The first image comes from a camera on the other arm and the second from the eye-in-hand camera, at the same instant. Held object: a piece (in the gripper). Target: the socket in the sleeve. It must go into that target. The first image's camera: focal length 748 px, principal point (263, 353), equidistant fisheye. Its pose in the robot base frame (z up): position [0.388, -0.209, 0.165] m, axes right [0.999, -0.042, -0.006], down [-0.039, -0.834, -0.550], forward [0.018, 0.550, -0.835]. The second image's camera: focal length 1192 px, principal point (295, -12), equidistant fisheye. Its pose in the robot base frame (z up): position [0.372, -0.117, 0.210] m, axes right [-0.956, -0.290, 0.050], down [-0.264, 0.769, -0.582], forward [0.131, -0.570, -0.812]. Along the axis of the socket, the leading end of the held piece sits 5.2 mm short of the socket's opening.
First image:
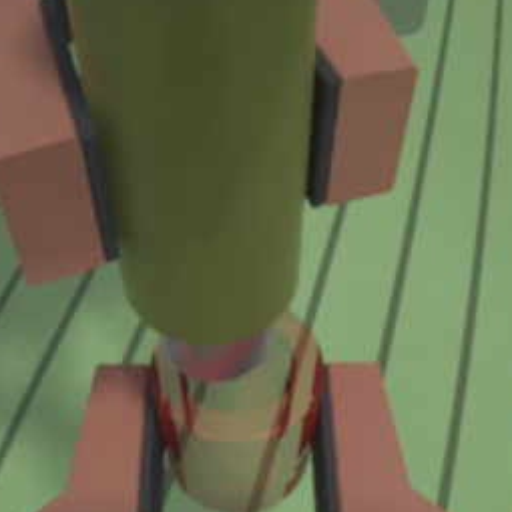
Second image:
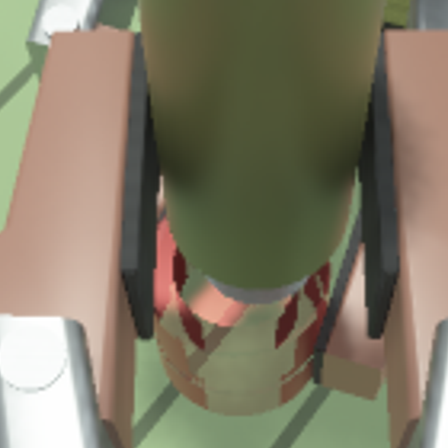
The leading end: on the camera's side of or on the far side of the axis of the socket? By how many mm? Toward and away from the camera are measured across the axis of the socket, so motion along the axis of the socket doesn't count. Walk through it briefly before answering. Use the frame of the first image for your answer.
The first image: leading end at (215, 337), socket at (236, 362)
The second image: leading end at (257, 252), socket at (236, 267)
Let g be the gap along the axis, d the offset away from the first image's camera, and s the offset to the right in the first image
s ≈ -2.3 mm
In the first image it looks 2.7 mm out along the axis: 0.53 g + 0.84 d + 0.02 s = 2.7
In the second image it looks 1.4 mm out along the axis: 0.4 g - 0.86 d + 0.32 s = 1.4
Solving: g = 5.2 mm, d = 0.0 mm
Final answer: 0.0 mm
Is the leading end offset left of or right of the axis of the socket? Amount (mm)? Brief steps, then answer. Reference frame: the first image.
Leading end at (215, 337), socket at (236, 362)
Gap along the axis ≈ 5.2 mm
Pushed straight in, it lands at (217, 363)
Its miss has a component of 19.9 px left
Scale that way ≈ 8.74 px/mm
Offset = 19.9 / 8.74 = 2.3 mm
Final answer: 2.3 mm left
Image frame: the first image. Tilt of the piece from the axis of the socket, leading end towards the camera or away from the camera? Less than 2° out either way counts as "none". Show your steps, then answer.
If it were straight, the piece would be seen about 34° from end-on
It's seen about 35° from end-on
Its rear end leans 35 - 34 = 1° away from the camera, so its leading end points towards the camera
Final answer: none
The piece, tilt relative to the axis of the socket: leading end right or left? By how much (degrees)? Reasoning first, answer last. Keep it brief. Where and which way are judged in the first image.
Leading end at (215, 337)
30 mm back along its center line: (200, 117)
If it were straight, that would be at (205, 119)
The difference has a component of 5.0 px left
At about 12.9 px/mm, that's 5.0 / 12.9 = 0.4 mm
Its rear end leans asin(0.4 / 30) = 1° that way, so its leading end points right
Final answer: 1° right
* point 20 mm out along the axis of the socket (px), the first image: (235, 246)
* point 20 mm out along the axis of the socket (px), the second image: (232, 180)
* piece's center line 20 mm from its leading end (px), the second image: (258, 161)
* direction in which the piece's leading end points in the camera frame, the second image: [-0.03, 0.59, 0.81]
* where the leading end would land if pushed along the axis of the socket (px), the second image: (257, 272)
